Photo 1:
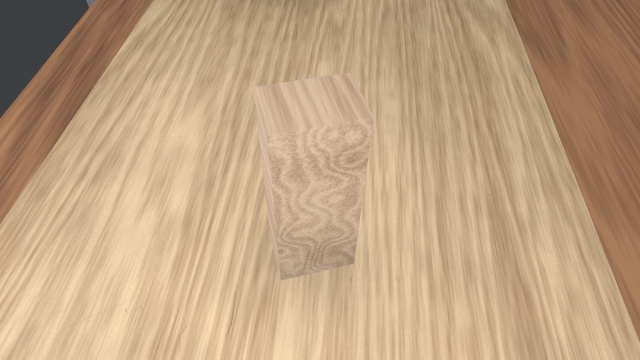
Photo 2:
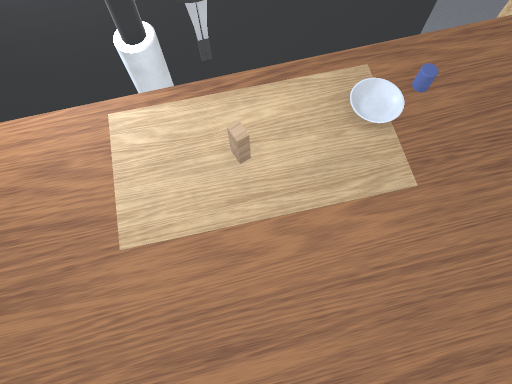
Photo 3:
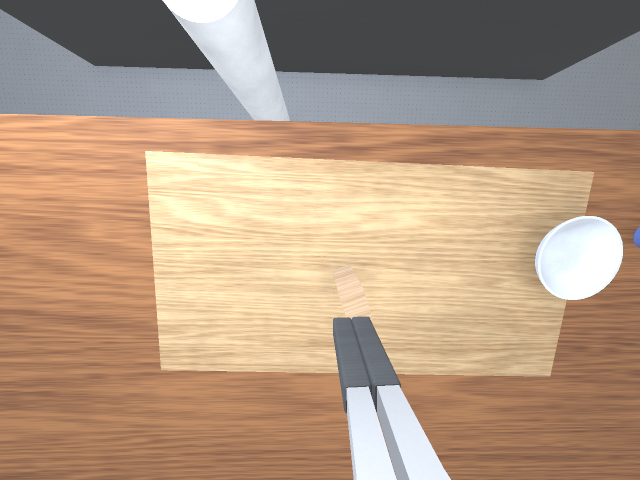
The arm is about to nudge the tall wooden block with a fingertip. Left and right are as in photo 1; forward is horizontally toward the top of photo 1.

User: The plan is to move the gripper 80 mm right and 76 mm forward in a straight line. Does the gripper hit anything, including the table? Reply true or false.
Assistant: false
